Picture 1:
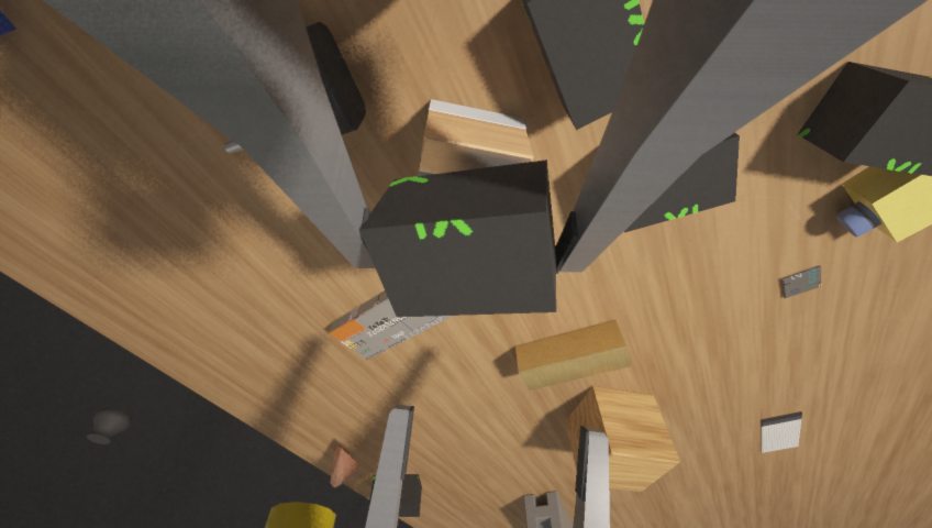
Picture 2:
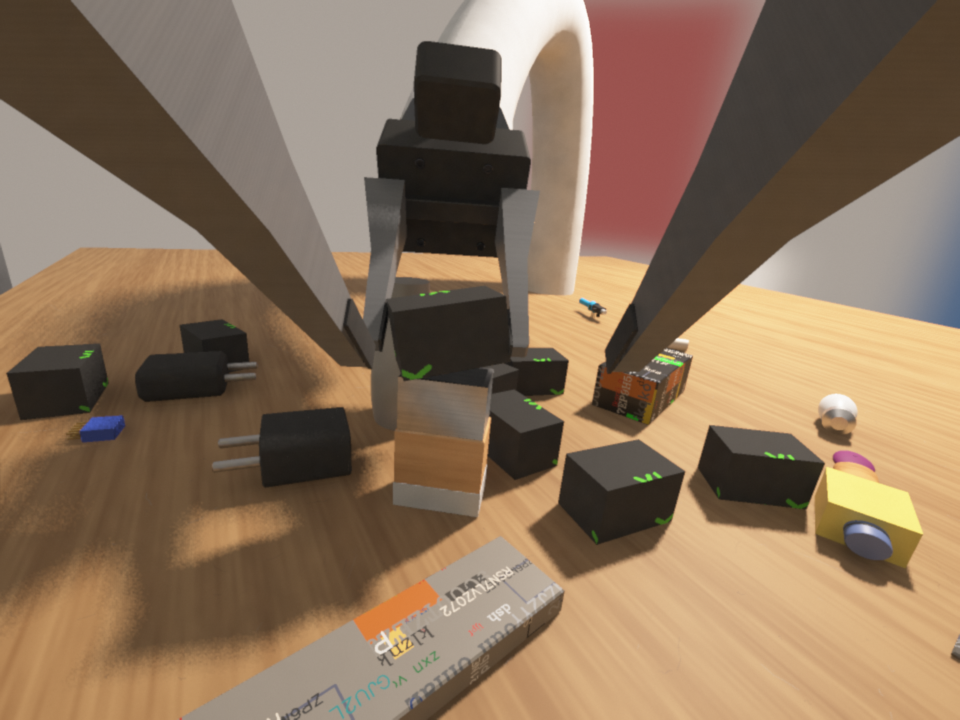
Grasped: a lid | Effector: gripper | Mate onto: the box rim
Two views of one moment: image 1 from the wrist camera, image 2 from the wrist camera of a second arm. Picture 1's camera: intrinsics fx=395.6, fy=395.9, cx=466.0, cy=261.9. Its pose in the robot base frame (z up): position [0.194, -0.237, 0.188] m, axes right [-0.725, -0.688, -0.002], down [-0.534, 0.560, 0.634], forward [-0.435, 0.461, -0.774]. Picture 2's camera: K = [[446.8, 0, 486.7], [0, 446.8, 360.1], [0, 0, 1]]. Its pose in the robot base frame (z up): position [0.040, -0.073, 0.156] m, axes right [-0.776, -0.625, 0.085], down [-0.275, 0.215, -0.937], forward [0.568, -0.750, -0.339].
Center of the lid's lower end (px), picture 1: (476, 214)
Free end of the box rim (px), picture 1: (473, 213)
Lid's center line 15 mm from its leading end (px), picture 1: (468, 245)
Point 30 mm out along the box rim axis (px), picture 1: (474, 284)
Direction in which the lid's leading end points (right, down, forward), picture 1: [0.17, -0.60, 0.78]
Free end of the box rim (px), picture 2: (448, 372)
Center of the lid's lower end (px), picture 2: (450, 361)
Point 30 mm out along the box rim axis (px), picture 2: (452, 297)
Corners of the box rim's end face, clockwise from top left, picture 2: (412, 359), (493, 368), (487, 388), (398, 376)
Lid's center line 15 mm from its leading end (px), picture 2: (446, 324)
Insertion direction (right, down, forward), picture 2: [-0.08, 0.94, 0.34]
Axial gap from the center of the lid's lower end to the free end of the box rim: 4.1 mm
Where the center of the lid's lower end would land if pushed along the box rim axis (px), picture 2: (450, 370)
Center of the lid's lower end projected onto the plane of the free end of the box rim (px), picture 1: (476, 207)
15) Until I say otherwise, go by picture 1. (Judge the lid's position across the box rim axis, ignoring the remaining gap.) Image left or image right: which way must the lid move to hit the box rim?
Image left
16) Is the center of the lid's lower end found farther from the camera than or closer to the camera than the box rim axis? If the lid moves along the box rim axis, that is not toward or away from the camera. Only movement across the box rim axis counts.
Closer
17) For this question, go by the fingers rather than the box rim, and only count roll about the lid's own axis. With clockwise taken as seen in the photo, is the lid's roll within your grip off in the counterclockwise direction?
Yes
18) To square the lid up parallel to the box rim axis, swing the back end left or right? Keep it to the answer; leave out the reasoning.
Right
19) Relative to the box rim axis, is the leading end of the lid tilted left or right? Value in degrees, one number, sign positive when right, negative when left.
9
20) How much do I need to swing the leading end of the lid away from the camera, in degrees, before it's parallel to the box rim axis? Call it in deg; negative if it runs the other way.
-2
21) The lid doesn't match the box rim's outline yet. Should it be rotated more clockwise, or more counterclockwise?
It should be rotated more clockwise.
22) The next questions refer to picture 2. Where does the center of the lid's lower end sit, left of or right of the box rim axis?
Right
